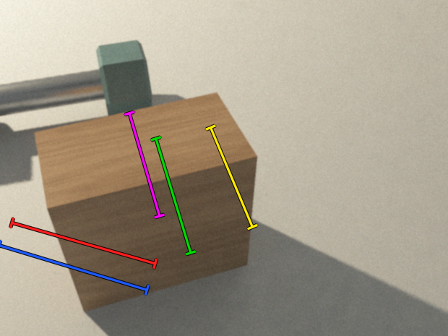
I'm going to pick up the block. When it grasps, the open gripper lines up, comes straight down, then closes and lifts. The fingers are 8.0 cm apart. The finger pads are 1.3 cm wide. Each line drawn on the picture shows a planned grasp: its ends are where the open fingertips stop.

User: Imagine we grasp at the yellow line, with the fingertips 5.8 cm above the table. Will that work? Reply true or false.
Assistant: true
